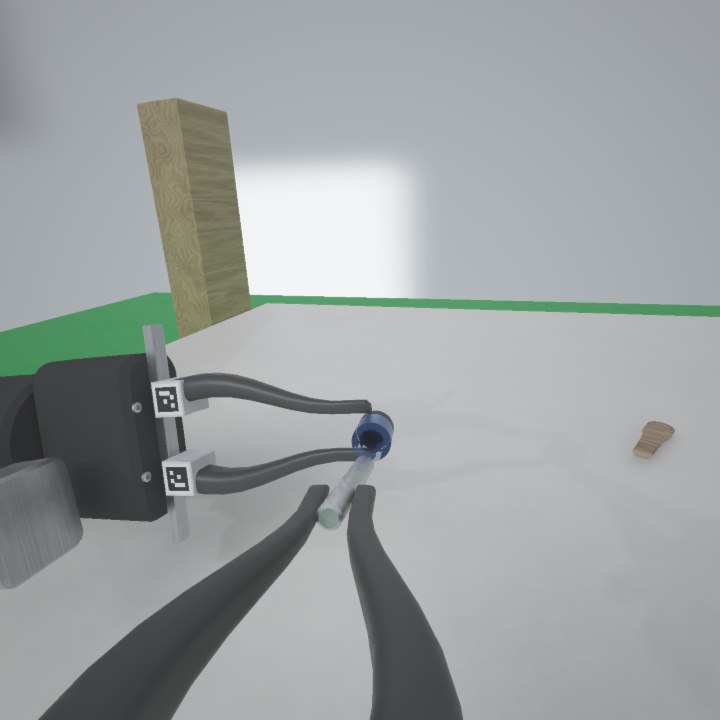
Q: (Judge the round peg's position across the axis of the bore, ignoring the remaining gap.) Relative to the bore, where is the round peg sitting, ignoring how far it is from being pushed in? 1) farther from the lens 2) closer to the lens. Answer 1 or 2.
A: 1

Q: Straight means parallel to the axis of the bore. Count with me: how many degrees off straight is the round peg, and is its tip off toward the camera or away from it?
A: 2.3 degrees, away from the camera.

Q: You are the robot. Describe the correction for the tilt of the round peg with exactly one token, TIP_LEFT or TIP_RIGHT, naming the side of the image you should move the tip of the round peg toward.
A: TIP_LEFT
